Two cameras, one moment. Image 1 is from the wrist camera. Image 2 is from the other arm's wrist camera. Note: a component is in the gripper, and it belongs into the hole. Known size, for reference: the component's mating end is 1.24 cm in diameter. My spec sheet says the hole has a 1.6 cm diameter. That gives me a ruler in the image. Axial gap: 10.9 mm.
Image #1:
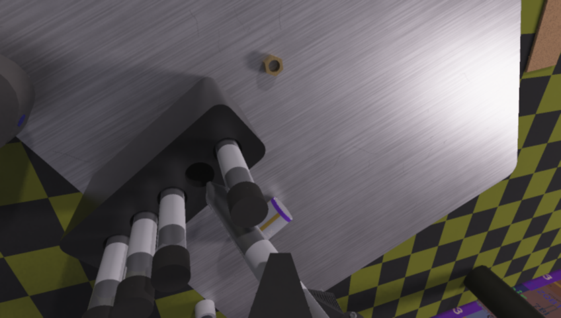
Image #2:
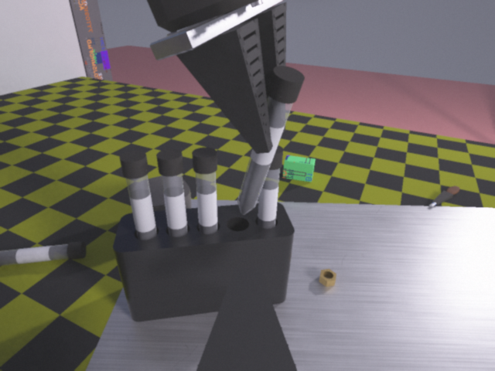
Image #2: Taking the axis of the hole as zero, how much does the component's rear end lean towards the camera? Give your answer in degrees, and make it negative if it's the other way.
+14
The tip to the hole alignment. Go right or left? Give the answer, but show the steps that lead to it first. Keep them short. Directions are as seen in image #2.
Tip at x=243, y=213, hole at x=237, y=224
Gap along the axis ≈ 10.9 mm
Pushed straight in, it lands at x=242, y=225
Its miss has a component of 5.1 px right
Scale that way ≈ 1.43 px/mm
Offset = 5.1 / 1.43 = 3.6 mm
Final answer: left
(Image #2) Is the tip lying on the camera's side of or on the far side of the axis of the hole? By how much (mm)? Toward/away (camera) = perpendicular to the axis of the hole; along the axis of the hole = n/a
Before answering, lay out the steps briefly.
Image #2: tip at x=243, y=213, hole at x=237, y=224
Image #1: tip at x=209, y=184, hole at x=199, y=175
Let g be the gap along the axis, d the offset away from image #2's camera, and s the offset to the right in image #2
s ≈ 3.5 mm
In image #2 it looks 7.4 mm out along the axis: 0.79 g + 0.62 d - 0.01 s = 7.4
In image #1 it looks 5.4 mm out along the axis: 0.49 g - 0.77 d - 0.41 s = 5.4
Solving: g = 10.9 mm, d = -1.9 mm
Final answer: 1.9 mm to the camera's side
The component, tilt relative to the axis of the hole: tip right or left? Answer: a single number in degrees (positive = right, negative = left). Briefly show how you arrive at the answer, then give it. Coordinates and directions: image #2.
Tip at x=243, y=213
50 mm back along its center line: x=261, y=158
If it were straight, that would be at x=244, y=145
The difference has a component of 16.5 px right
At about 1.71 px/mm, that's 16.5 / 1.71 = 9.6 mm
Its rear end leans asin(9.6 / 50) = 11° that way, so its tip points left
Final answer: -11
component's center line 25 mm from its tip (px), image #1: x=230, y=213
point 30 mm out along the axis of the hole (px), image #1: x=204, y=206
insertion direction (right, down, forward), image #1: [-0.30, -0.44, 0.84]
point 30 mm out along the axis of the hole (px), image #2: x=238, y=187
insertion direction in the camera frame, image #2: [-0.02, 0.86, 0.52]
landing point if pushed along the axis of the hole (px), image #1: x=207, y=174
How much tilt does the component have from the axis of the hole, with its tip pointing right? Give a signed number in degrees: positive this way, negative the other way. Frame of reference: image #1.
-16
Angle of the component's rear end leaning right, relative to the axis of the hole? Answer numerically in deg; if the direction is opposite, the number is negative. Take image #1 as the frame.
+16
